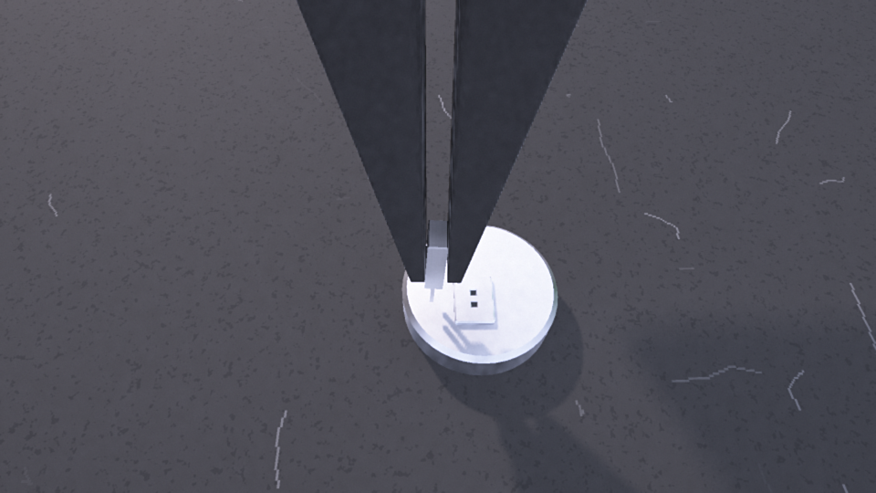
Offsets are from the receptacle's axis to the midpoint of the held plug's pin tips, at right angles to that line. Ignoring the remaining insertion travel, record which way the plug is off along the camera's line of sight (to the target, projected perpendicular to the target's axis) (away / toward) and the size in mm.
Toward, 1.6 mm
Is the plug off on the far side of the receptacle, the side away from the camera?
No
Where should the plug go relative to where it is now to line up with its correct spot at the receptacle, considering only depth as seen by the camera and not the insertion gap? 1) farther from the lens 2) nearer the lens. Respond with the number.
1
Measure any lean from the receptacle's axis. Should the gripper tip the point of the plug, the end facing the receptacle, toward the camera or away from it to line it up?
Away from it
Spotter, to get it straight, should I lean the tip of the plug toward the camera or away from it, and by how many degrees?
Away from the camera, 4°
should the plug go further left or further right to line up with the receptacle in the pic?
further right
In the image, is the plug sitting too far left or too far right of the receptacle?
Left
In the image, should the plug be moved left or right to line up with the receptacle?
Right
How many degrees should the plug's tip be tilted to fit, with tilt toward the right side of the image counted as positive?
3°
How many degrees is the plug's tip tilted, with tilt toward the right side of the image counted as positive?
-3°
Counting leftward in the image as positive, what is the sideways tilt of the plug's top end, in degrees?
-3°
